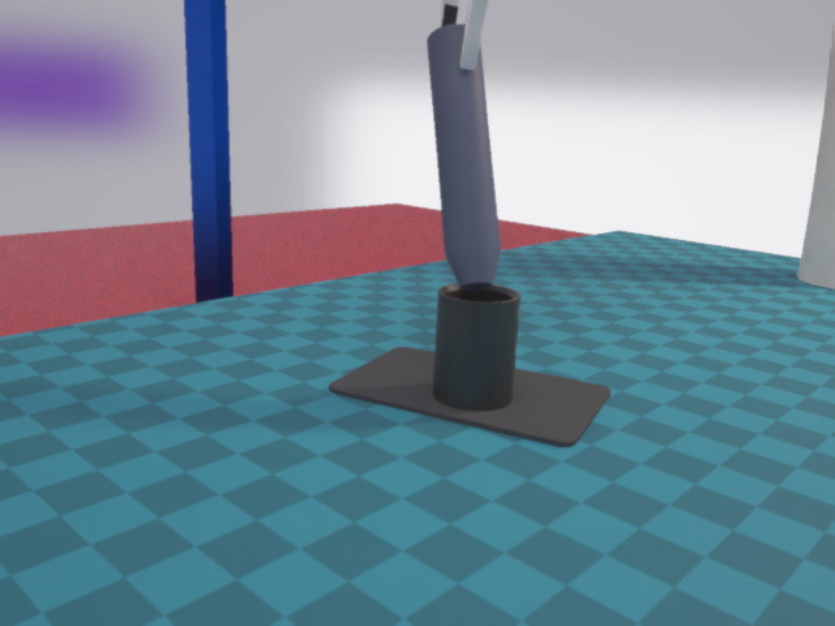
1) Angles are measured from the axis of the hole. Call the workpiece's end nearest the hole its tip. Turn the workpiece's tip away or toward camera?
away

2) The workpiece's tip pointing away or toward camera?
toward

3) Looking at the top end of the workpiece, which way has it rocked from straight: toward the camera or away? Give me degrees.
Away from the camera, 27°

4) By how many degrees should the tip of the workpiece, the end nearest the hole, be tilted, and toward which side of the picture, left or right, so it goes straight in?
9° to the left

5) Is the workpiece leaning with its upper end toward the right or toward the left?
Its upper end is leaning toward the left.

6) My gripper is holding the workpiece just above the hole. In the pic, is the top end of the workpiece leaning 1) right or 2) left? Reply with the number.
2

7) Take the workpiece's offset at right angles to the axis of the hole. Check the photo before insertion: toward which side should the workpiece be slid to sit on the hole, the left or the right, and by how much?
The right, 1.5 mm
